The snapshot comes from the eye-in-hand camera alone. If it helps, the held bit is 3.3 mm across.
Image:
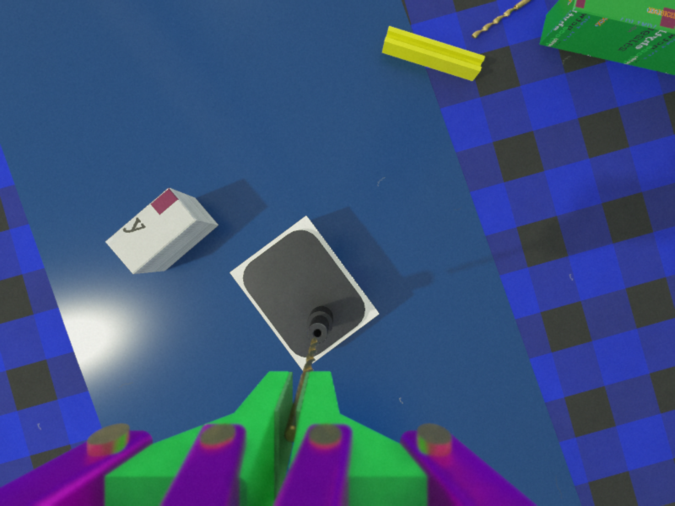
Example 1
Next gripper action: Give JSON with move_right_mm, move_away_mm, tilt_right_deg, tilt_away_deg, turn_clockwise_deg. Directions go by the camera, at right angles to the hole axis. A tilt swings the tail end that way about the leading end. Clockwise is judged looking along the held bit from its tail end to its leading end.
{"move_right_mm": 0.1, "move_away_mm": 0.0, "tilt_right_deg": 0, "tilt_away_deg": 0, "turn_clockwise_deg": 0}
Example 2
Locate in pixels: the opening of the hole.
[317, 333]
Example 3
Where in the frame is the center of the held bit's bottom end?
[315, 340]
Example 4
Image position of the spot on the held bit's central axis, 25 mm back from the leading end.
[309, 365]
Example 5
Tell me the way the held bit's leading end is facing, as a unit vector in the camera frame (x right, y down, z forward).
[0.00, 0.00, 1.00]
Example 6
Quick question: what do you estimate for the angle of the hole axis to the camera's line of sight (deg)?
17
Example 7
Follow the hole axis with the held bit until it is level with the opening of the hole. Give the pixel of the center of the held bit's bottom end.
[317, 333]
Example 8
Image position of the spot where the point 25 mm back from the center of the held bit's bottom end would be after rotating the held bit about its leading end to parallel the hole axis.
[309, 365]
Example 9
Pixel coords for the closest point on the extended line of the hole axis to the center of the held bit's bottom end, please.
[315, 340]
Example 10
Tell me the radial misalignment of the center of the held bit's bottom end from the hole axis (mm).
0.2
